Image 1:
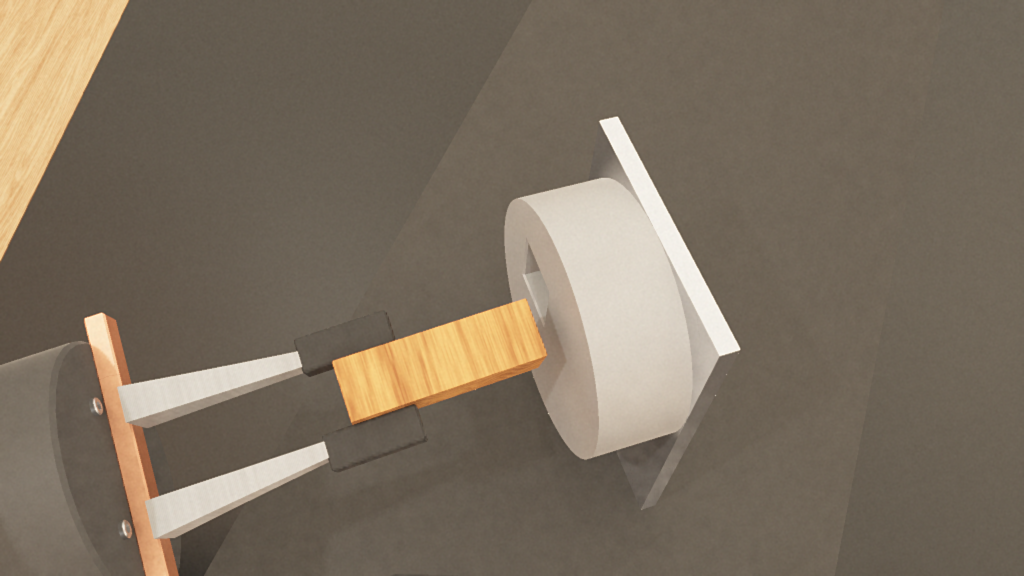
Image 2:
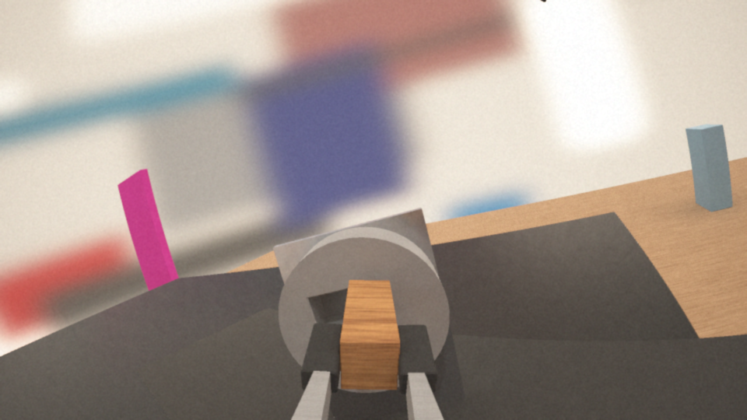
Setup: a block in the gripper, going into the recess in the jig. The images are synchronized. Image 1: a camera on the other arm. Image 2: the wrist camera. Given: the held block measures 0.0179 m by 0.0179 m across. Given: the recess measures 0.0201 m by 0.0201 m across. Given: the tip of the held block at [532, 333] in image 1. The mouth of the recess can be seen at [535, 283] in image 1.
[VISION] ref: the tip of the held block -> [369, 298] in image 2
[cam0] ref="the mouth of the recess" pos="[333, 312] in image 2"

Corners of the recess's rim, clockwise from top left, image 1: [526, 239], [548, 292], [543, 325], [523, 274]
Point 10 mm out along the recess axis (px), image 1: [505, 290]
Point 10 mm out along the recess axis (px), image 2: [330, 321]
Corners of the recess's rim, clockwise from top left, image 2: [307, 298], [347, 289], [358, 326], [320, 334]
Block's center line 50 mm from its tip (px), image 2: [369, 354]
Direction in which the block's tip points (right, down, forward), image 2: [0.00, -0.14, 0.99]
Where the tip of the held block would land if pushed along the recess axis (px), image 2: [369, 292]
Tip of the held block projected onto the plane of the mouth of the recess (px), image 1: [559, 326]
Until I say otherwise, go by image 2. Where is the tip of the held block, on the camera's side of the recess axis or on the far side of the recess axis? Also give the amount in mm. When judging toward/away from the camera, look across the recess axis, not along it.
Camera's side, 15.1 mm
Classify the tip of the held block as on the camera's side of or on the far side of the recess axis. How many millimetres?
Camera's side, 15.1 mm
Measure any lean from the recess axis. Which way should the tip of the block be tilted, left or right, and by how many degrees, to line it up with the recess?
Right, 3 degrees
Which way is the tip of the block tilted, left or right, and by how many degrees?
Left, 3 degrees
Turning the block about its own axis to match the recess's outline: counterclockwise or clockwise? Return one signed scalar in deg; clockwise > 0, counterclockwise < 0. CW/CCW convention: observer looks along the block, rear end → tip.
-16
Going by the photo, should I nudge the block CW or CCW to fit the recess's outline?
Nudge it 16° CCW.
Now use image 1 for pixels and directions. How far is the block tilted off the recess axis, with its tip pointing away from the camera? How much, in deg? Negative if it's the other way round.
-1
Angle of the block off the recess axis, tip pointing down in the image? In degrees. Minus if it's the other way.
-3
